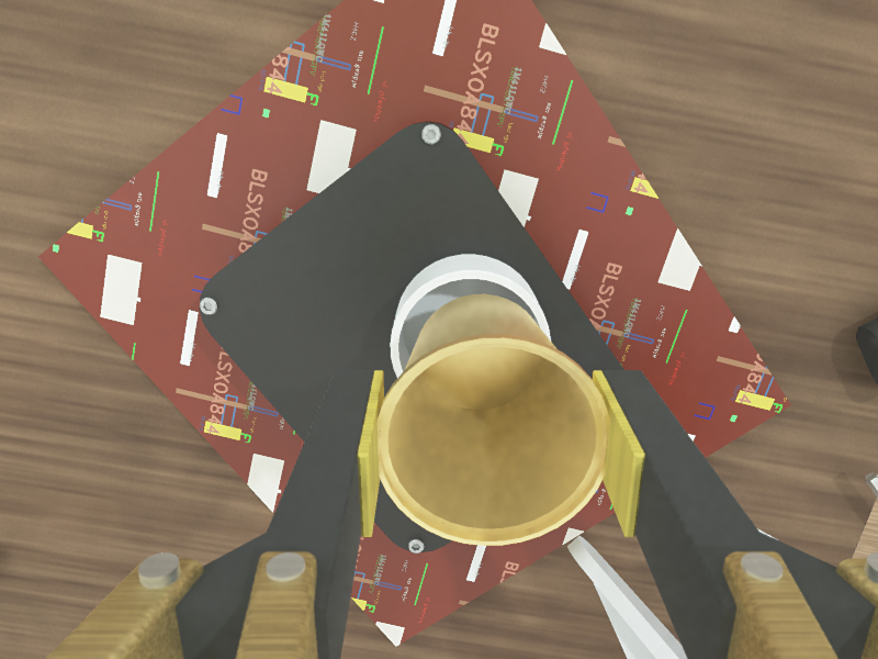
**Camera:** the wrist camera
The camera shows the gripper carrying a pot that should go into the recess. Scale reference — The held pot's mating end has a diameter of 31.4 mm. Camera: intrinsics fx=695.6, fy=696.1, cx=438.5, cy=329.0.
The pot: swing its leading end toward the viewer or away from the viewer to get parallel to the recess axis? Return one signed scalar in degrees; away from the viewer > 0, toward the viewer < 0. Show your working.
If it were straight, the pot would be seen about 19° from end-on
It's seen about 24° from end-on
Its tail end leans 24 - 19 = 5° away from the viewer, so its leading end points toward the viewer
Final answer: 5
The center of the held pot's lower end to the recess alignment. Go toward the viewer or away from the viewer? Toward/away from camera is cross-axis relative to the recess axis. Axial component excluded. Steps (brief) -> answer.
Leading end at (479, 354), recess at (470, 349)
Gap along the axis ≈ 1.2 mm
Pushed straight in, it lands at (479, 353)
Its miss has a component of 4.9 px away from the viewer
Scale that way ≈ 3.84 px/mm
Offset = 4.9 / 3.84 = 1.3 mm
Final answer: Toward
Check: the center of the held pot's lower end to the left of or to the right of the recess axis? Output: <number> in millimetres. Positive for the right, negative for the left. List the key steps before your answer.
Leading end at (479, 354), recess at (470, 349)
Gap along the axis ≈ 1.2 mm
Pushed straight in, it lands at (479, 353)
Its miss has a component of 8.5 px to the right
Scale that way ≈ 4.06 px/mm
Offset = 8.5 / 4.06 = 2.1 mm
Final answer: 2.1
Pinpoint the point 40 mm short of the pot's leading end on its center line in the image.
(491, 437)
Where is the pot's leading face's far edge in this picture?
(486, 411)
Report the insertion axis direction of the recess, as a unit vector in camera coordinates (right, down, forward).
[0.01, -0.30, 0.96]
